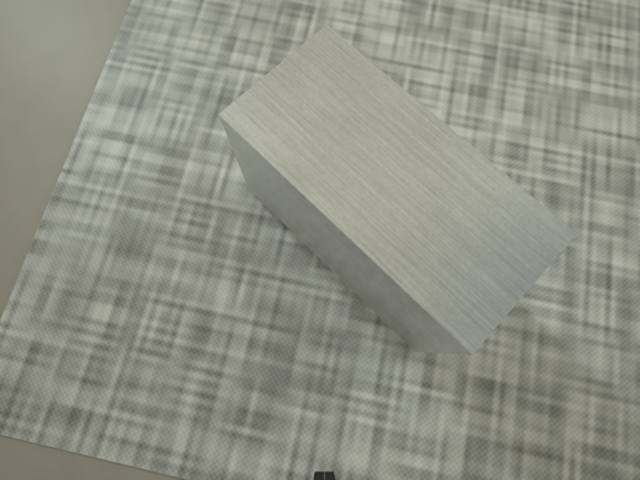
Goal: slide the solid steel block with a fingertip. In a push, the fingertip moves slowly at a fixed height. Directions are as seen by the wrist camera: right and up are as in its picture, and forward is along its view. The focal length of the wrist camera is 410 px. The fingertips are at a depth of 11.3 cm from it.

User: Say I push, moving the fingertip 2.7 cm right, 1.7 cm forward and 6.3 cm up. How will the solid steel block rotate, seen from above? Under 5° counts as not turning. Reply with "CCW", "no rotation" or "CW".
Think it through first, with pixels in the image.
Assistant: The push goes from [324, 477] to [409, 249].
In the image, it goes mostly up.
The center of mass is at [376, 206]. Projected to the push's height, it's at [367, 224].
The push's line passes right of the center of mass.
Pushing up, right of the center of mass, turns it counterclockwise.
Answer: CCW

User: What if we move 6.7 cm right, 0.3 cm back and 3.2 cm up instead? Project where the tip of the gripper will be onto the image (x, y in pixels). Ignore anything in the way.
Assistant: [573, 366]
